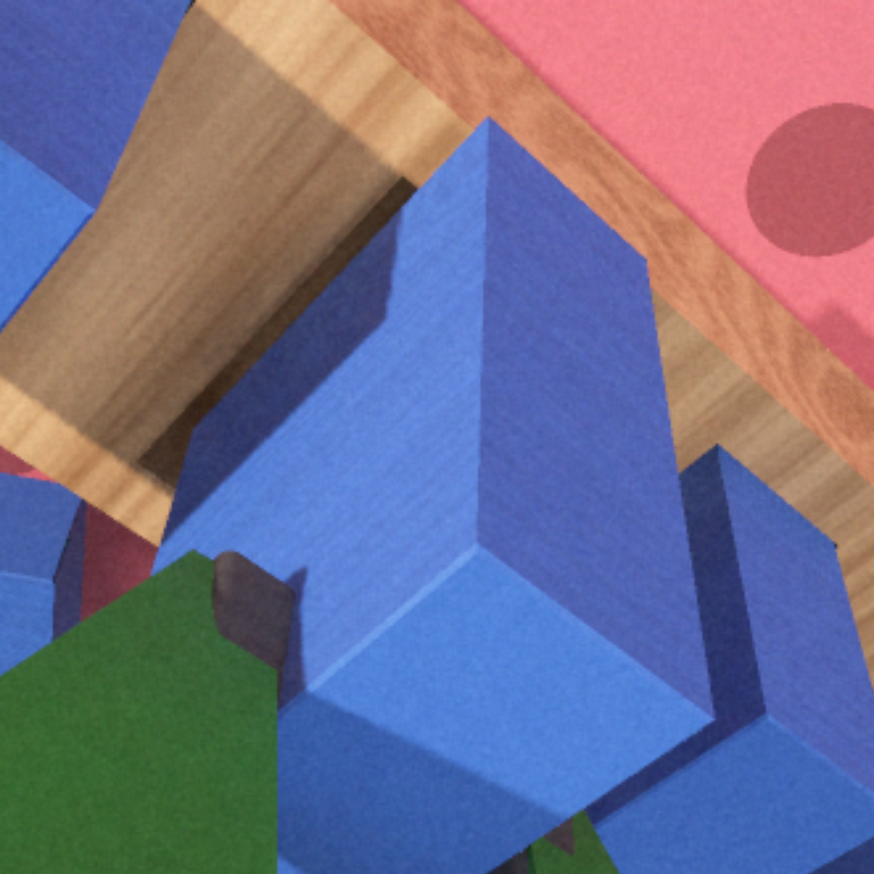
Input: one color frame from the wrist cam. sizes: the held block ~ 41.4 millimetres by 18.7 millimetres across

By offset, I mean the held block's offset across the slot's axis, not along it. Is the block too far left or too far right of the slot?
right

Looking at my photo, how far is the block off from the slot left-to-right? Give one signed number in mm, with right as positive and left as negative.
+6.2 mm

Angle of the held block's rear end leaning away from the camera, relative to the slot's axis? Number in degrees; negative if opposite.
-1

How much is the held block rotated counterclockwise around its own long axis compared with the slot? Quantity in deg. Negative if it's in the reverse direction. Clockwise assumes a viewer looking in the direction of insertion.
0

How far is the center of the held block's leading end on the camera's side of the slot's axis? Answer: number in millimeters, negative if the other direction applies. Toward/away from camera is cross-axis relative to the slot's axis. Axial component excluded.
9.1

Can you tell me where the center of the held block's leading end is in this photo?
[408, 346]

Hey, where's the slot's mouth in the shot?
[337, 389]

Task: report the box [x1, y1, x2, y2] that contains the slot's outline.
[135, 175, 559, 562]

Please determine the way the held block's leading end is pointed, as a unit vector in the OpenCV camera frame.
[0.04, -0.66, 0.75]

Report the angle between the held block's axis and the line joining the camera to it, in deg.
30°

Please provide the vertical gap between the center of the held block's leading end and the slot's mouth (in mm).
5.3 mm

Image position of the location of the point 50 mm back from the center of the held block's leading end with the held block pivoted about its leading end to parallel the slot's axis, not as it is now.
[372, 743]

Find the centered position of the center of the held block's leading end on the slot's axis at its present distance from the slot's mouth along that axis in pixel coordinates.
[332, 419]

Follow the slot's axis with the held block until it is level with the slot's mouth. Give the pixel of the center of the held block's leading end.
[411, 316]
